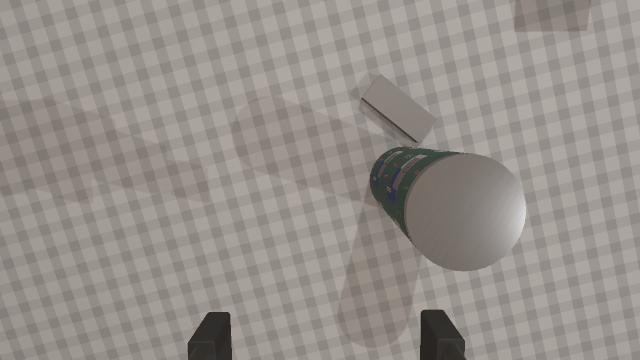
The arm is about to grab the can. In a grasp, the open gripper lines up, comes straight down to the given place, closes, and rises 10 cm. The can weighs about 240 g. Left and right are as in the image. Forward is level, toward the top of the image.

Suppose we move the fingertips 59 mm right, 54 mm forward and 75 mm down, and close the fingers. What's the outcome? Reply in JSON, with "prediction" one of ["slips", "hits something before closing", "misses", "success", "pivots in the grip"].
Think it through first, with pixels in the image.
Open fingertips: (366, 178) and (494, 176)
Their height above the table: 89 mm
Way in: clear.
The fingers overlap it by 45 mm from their tips.
Width at the pads: 52 mm
Once gripped, the pads press on it about 5° from head-on.
Weight: about 240 g
Center of mass: (425, 192), 12 mm horizontally from the middle of where it's gripped
The pads can hold that.
Answer: {"prediction": "success"}

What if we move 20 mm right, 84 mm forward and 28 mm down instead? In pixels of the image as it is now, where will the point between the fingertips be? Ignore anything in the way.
(372, 118)

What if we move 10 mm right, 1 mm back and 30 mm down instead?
(347, 306)

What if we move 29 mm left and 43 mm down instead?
(265, 293)

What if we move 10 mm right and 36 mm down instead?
(347, 299)

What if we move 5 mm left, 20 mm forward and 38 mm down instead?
(314, 258)

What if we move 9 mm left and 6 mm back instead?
(300, 355)
